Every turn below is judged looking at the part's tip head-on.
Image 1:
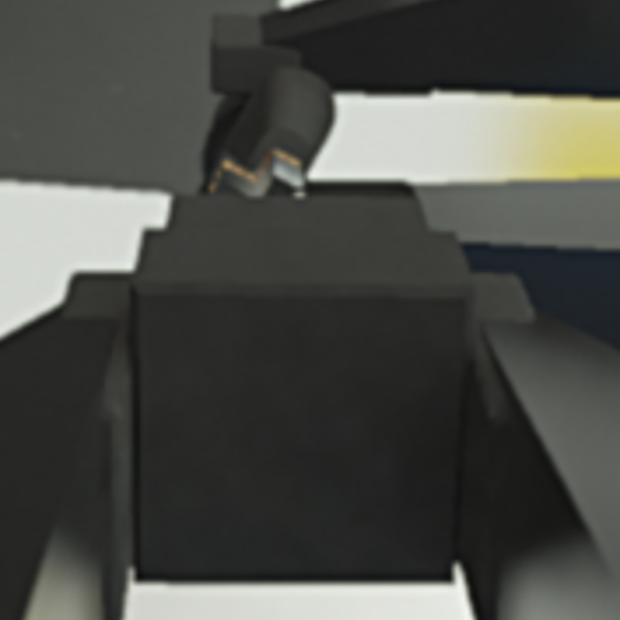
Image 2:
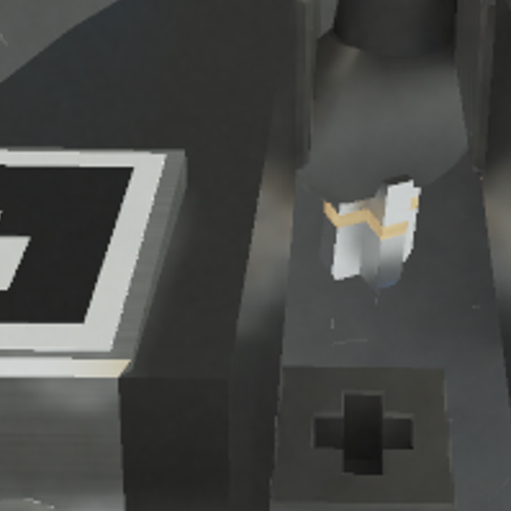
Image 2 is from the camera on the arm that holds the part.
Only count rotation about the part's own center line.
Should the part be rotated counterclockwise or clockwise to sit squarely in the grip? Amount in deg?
Counterclockwise, 28.7°
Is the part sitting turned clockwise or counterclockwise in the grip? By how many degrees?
Clockwise, 28.7°
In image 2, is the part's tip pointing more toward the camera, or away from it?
Away
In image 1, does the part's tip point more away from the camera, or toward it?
Toward
